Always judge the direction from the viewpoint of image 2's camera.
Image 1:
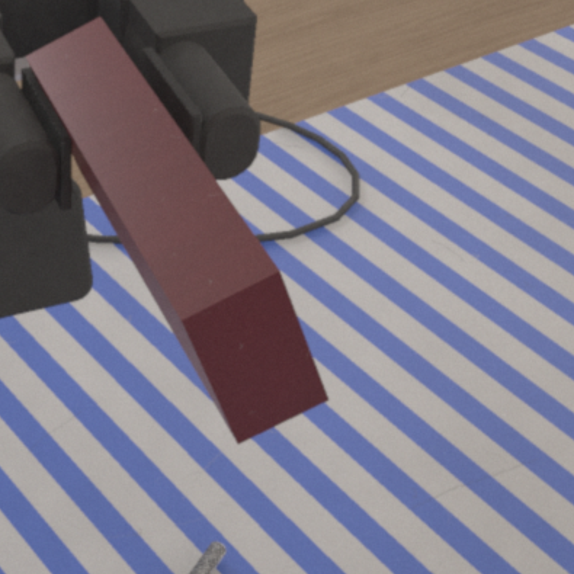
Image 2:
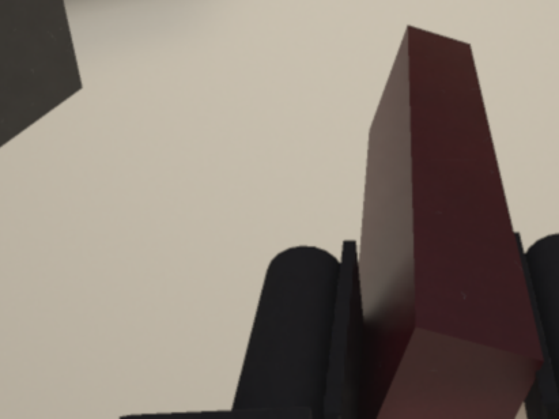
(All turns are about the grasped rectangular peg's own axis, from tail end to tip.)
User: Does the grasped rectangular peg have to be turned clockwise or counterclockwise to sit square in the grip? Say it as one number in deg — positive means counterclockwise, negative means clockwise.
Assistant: 22
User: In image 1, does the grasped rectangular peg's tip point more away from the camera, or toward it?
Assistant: toward
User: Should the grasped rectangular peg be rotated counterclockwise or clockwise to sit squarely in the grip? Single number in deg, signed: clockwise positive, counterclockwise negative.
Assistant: -22
